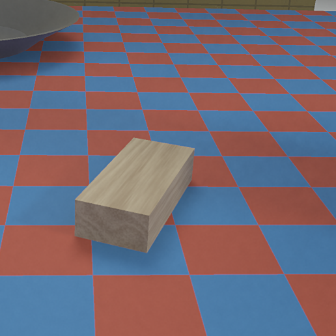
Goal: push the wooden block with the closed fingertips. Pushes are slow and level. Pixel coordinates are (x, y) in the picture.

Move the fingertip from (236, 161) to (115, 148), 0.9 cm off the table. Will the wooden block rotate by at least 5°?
Yes
